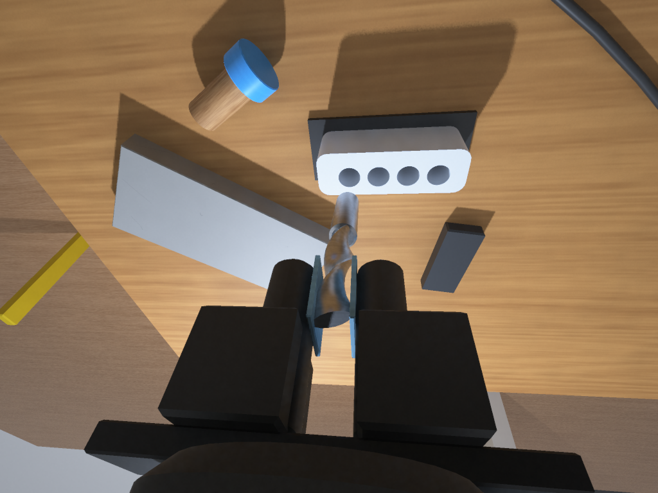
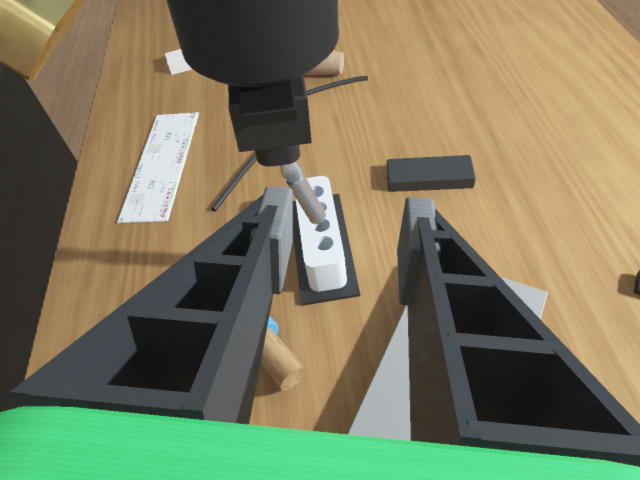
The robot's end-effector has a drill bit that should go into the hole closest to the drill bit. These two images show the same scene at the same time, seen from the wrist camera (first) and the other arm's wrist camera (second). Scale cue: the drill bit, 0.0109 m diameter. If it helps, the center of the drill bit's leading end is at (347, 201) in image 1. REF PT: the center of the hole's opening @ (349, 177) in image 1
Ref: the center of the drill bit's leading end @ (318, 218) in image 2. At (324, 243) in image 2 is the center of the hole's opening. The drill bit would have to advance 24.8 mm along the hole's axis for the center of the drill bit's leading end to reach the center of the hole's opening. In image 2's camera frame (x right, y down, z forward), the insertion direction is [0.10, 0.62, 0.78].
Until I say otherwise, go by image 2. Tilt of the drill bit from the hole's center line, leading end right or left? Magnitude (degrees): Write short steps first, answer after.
Leading end at (318, 218)
30 mm back along its center line: (299, 186)
If it were straight, that would be at (312, 183)
The difference has a component of 13.2 px left
At about 1.78 px/mm, that's 13.2 / 1.78 = 7.4 mm
Its back end leans asin(7.4 / 30) = 14° that way, so its leading end points right
Answer: 14 deg right

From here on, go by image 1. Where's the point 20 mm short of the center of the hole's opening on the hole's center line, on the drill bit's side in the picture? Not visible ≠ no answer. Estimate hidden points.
(347, 198)

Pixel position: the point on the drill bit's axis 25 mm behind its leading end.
(344, 223)

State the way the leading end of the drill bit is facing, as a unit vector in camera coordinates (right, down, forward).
[0.10, -0.47, 0.87]

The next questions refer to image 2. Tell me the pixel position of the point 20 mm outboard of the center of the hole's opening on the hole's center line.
(321, 223)

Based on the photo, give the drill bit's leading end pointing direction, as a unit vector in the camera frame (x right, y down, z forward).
[0.34, 0.57, 0.75]

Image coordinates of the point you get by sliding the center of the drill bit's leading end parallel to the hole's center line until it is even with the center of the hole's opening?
(322, 243)

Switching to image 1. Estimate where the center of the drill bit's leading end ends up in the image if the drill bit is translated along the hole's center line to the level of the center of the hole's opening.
(349, 175)

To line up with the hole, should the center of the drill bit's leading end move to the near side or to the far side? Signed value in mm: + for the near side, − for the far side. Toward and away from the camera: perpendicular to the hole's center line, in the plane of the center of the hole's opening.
-1.3
